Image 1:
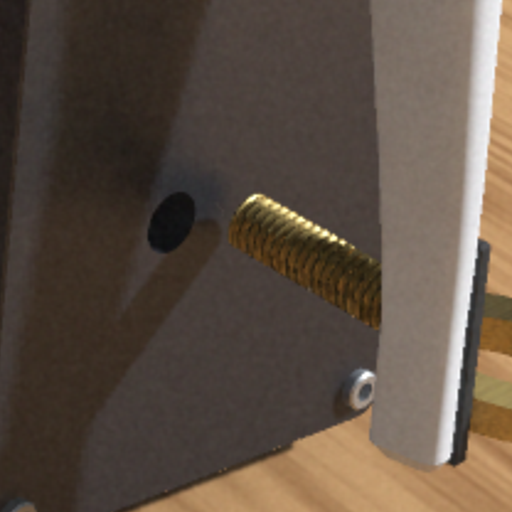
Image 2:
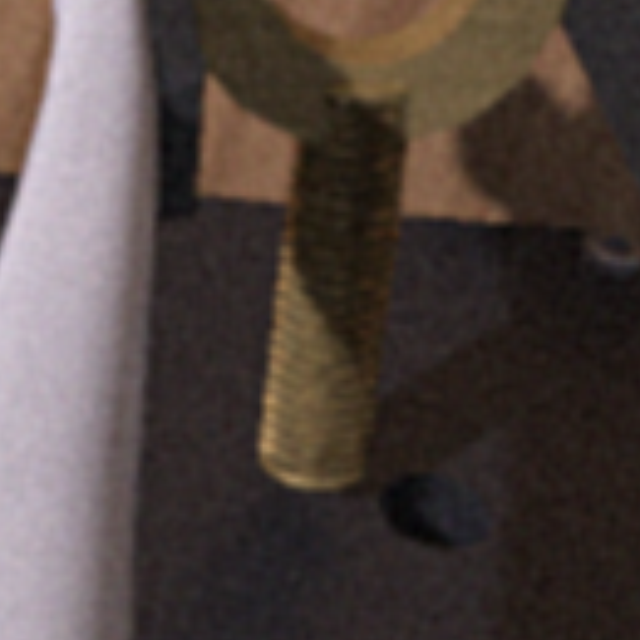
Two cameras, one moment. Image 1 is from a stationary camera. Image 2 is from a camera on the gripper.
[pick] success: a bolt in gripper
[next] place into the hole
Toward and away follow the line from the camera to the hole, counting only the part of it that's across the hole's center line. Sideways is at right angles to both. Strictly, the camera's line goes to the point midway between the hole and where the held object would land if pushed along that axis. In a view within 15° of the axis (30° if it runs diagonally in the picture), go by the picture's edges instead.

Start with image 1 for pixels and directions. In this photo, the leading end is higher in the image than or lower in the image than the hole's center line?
Higher
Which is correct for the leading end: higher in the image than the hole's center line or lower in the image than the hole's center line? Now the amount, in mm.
4.7 mm higher
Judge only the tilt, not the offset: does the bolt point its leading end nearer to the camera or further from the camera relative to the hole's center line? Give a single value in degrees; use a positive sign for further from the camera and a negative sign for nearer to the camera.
-9
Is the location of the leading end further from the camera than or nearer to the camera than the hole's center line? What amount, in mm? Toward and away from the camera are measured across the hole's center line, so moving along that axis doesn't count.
8.8 mm further
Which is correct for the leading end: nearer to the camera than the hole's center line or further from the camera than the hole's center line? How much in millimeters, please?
8.8 mm further
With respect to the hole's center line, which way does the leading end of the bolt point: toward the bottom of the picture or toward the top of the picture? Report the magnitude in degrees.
3° up
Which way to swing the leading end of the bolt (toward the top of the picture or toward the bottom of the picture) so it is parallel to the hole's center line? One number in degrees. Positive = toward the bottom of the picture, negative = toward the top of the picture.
3
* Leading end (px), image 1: [245, 219]
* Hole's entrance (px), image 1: [171, 223]
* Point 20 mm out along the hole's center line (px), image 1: [289, 283]
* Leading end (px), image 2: [313, 461]
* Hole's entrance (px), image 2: [435, 510]
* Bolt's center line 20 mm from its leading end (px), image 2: [343, 214]
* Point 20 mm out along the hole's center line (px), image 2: [507, 293]
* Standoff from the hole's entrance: 3.5 mm
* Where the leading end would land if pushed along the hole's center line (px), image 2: [303, 496]
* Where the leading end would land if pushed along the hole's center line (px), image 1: [225, 209]
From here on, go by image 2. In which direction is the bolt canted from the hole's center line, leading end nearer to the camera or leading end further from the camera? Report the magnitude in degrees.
5° nearer
